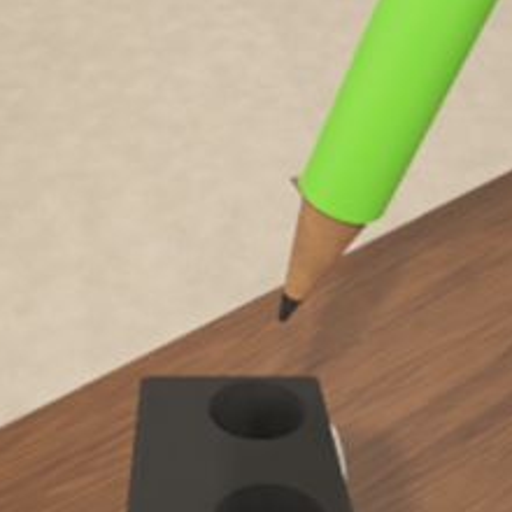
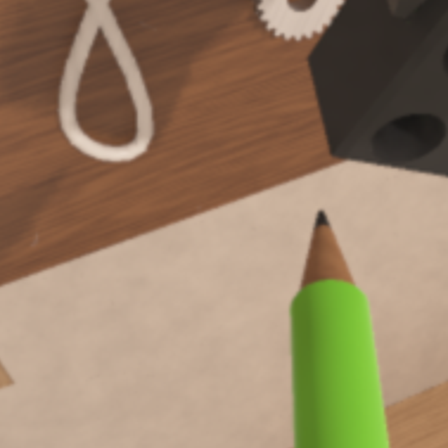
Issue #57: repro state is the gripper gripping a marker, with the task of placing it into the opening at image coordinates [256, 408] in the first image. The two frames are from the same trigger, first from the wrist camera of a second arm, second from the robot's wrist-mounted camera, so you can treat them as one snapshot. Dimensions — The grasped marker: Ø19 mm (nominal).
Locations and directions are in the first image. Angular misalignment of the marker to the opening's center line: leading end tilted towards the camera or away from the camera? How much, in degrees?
12° away
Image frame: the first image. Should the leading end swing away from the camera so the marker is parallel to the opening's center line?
no
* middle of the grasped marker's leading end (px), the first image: (281, 319)
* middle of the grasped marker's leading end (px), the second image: (320, 212)
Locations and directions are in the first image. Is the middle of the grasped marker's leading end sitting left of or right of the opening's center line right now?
right
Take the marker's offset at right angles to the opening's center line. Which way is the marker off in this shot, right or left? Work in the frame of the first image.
It's off to the right.
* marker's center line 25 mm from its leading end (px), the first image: (320, 240)
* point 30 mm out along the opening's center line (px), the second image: (439, 239)
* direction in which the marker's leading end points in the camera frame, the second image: [-0.02, -0.62, 0.78]
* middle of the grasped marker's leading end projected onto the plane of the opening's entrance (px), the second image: (319, 206)
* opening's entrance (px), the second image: (408, 139)
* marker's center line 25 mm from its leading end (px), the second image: (326, 273)
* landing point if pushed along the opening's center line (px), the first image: (281, 326)
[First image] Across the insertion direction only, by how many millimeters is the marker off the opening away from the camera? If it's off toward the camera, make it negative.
+33.2 mm
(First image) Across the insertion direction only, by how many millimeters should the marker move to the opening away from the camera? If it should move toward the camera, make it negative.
-33.2 mm
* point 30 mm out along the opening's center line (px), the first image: (262, 276)
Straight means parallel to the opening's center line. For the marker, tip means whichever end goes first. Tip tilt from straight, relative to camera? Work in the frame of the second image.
20° away from the camera.
